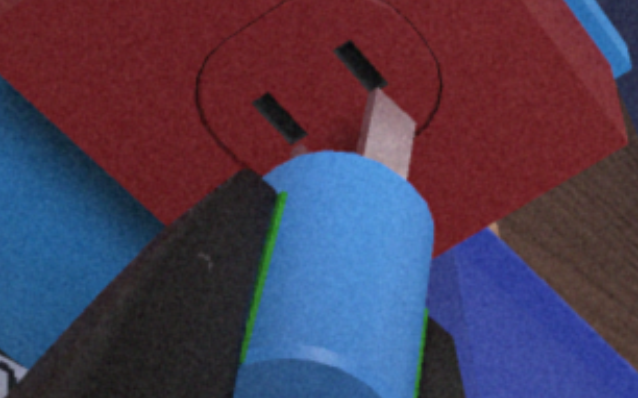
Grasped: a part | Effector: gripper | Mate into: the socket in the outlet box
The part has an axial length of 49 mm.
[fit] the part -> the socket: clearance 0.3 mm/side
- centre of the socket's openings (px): (320, 93)
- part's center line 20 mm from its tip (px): (331, 240)
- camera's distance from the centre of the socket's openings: 18.4 cm
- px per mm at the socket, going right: 8.3
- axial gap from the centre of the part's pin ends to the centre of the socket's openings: 11.0 mm
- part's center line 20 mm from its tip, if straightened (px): (349, 231)
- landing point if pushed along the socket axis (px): (356, 88)

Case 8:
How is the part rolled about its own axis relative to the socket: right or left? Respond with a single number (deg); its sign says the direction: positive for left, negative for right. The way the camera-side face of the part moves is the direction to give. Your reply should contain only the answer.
7

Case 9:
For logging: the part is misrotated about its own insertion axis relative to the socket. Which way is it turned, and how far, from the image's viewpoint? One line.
counterclockwise 7 degrees

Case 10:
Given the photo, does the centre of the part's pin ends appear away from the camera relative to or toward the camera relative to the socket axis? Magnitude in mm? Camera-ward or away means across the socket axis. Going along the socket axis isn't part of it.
1.3 mm toward

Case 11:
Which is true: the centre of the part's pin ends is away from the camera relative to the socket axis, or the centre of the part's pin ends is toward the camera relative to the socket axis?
toward

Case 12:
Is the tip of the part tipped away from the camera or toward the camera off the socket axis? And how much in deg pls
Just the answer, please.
4 degrees toward

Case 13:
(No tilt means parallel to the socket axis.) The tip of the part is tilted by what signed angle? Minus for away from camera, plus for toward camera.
+4°
